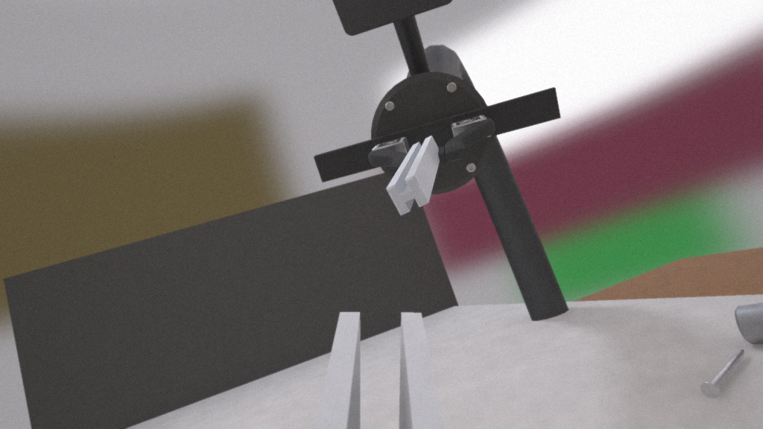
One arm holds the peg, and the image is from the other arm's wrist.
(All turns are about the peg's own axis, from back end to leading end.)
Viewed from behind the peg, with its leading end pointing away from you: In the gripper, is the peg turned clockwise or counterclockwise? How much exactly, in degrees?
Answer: 12.0° clockwise
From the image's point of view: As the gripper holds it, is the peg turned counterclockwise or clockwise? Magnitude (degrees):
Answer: 12.0° counterclockwise
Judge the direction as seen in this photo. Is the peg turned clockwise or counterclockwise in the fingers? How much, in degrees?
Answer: 12.0° counterclockwise
